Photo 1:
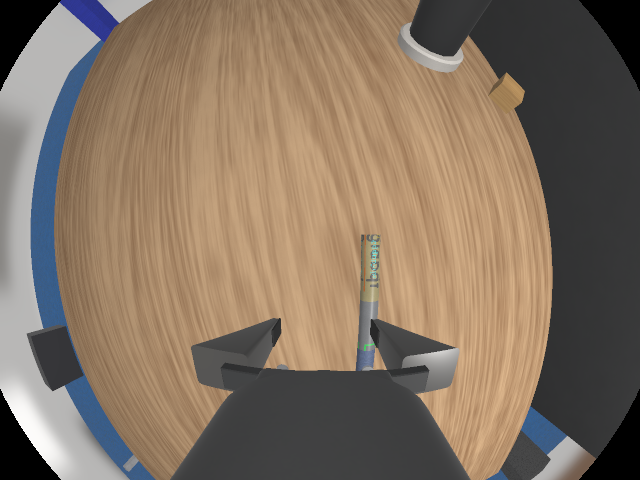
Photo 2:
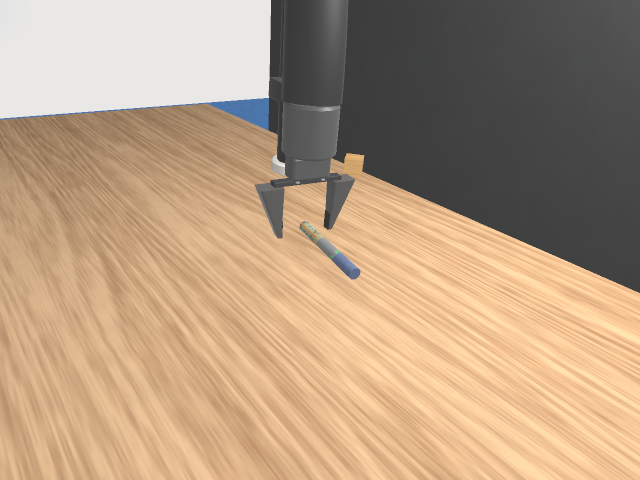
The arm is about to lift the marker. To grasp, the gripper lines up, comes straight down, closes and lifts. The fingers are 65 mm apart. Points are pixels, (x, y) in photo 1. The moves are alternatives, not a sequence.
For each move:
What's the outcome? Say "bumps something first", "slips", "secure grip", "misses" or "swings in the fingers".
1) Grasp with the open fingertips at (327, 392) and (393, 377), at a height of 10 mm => slips
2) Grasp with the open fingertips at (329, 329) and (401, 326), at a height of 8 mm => secure grip
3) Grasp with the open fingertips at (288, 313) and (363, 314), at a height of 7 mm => bumps something first
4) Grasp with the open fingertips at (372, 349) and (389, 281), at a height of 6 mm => bumps something first
